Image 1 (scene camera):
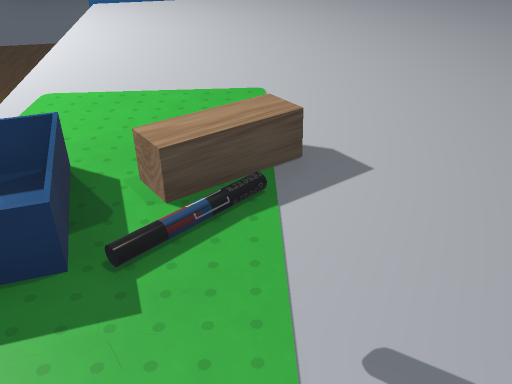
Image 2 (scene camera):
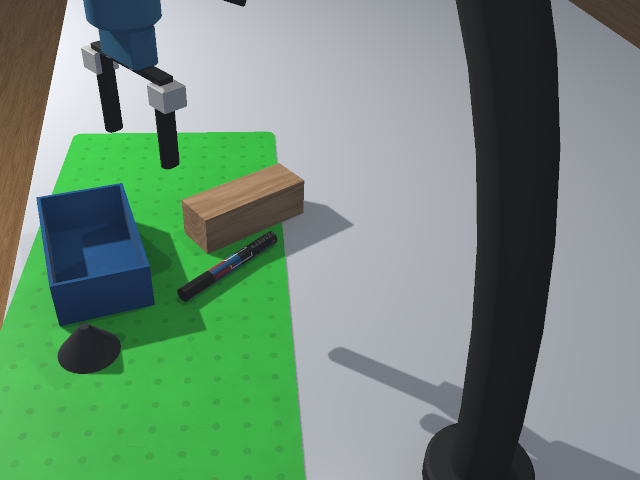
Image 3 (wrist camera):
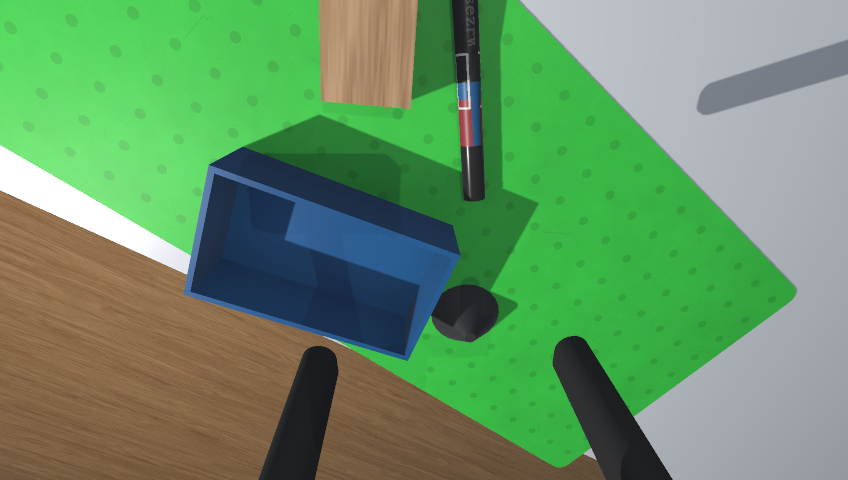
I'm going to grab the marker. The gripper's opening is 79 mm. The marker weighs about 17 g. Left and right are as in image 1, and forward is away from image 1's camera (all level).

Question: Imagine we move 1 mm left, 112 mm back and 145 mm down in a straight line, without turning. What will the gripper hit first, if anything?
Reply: Nothing
